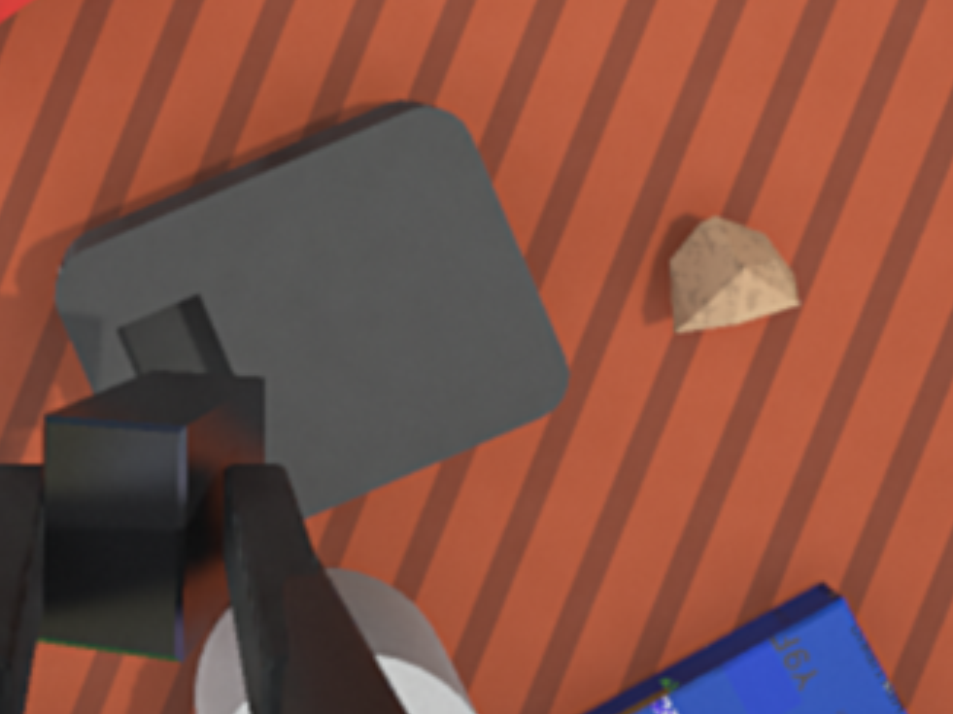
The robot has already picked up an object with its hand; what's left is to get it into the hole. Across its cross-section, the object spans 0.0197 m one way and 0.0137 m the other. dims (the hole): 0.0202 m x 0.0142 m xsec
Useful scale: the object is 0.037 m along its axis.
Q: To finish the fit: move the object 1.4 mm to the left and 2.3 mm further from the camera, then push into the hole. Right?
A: No. Swing the object's back end 16° to the right and 13° further from the camera, pivoting on its tip. Twist it 23° anticlockwise, as seen from its back end. Then make that move, and push it straight in.

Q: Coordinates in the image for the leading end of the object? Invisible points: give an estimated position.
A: (208, 458)

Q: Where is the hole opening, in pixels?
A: (182, 370)

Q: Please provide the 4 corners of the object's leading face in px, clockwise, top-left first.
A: (159, 374), (261, 381), (259, 546), (156, 535)

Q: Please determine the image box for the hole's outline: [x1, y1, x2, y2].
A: [115, 293, 250, 447]

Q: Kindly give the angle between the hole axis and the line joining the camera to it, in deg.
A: 17°

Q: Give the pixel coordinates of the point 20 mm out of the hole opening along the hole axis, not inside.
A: (189, 412)

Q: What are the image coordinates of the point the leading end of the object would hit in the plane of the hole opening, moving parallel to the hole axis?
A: (189, 354)
